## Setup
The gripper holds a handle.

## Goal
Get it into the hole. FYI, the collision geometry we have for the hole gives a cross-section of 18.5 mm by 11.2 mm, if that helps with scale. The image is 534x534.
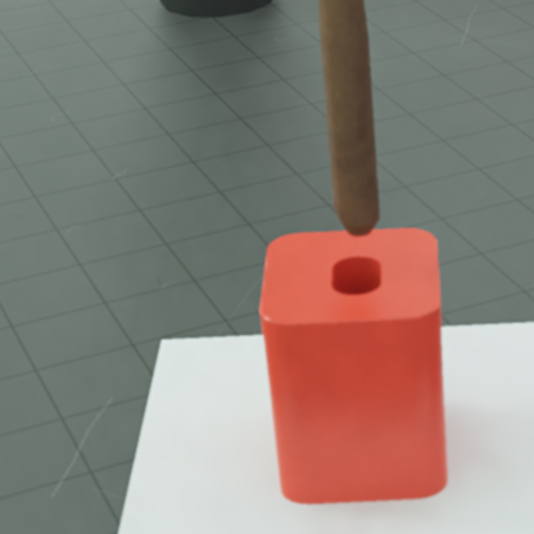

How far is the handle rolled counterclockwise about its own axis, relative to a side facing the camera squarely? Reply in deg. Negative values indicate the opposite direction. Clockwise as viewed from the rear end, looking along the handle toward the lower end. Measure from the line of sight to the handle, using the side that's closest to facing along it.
9.4
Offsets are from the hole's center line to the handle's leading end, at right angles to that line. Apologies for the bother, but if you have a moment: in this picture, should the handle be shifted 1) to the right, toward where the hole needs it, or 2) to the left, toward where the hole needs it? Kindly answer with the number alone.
2
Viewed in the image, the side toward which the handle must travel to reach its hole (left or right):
Left
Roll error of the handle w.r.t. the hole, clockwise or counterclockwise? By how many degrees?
Counterclockwise, 11.9°
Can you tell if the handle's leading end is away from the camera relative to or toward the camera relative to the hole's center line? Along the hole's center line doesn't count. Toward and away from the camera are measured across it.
Away
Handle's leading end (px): [357, 227]
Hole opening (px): [356, 275]
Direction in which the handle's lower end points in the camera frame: [0.03, 0.84, 0.54]
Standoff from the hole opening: 10.0 mm
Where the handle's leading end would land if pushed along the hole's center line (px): [360, 266]
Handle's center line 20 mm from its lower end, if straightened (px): [351, 144]
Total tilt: 0.0°
